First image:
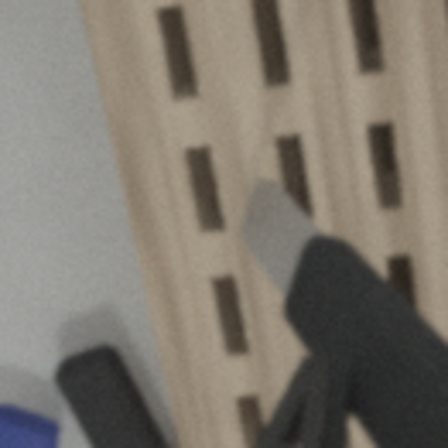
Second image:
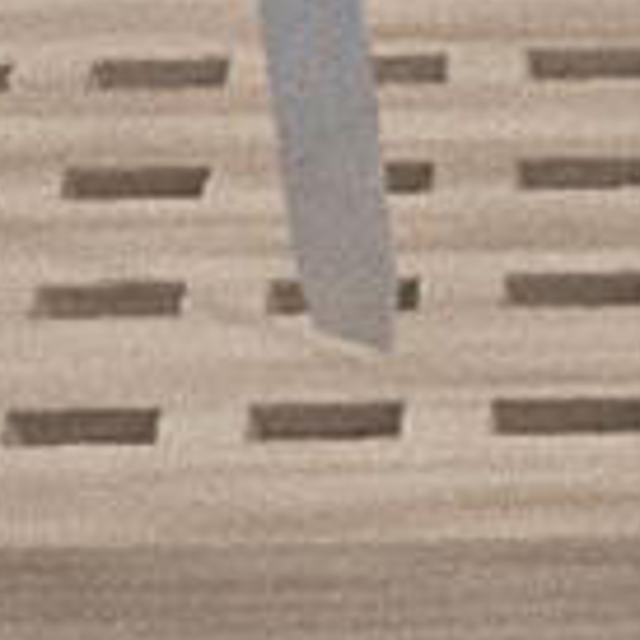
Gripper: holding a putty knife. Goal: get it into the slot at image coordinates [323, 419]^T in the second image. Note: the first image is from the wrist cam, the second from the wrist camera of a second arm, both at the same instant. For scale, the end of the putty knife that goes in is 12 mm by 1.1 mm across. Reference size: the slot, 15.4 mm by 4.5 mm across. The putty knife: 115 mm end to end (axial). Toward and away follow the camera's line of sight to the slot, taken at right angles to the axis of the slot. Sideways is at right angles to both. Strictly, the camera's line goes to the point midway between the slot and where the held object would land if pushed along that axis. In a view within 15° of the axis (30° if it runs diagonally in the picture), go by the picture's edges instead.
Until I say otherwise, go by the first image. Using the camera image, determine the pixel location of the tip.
(250, 202)
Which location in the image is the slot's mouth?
(204, 190)
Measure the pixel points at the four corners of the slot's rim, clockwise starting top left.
(183, 149), (209, 145), (225, 230), (200, 233)
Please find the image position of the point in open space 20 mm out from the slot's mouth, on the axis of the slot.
(183, 227)
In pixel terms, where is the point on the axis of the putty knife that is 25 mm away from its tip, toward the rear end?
(286, 244)
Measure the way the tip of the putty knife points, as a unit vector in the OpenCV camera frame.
[-0.31, -0.34, 0.89]
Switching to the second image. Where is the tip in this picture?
(354, 341)
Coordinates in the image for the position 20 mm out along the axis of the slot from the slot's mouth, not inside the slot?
(282, 293)
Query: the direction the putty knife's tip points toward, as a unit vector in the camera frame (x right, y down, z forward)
[0.00, 0.86, 0.52]
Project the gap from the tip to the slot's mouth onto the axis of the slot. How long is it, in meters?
0.0022 m
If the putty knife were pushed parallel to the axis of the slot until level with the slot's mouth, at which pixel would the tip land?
(358, 354)
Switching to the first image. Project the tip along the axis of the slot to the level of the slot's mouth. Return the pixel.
(252, 198)
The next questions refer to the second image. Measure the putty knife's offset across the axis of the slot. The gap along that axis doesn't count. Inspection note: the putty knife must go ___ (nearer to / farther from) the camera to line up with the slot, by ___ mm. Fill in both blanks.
Nearer to, 6.6 mm
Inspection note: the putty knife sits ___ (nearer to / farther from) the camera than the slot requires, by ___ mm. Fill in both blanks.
Farther from, 6.6 mm
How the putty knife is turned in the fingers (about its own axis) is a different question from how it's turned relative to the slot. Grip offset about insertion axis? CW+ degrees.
+20°
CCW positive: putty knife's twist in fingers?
-20°
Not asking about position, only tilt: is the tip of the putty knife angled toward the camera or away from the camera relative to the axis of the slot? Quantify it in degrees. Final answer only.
19 degrees toward
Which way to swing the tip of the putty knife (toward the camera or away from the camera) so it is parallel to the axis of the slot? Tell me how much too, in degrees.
19 degrees away
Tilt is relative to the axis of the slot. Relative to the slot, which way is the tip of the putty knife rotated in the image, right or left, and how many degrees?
Left, 8 degrees
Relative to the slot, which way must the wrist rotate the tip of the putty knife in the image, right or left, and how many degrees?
Right, 8 degrees
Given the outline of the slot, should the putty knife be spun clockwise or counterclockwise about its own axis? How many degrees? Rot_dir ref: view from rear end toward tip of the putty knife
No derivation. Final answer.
29 degrees counterclockwise
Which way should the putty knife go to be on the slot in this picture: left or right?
left
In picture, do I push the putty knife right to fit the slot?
No
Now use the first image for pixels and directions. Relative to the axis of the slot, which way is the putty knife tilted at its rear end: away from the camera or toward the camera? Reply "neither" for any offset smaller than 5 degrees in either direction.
Toward
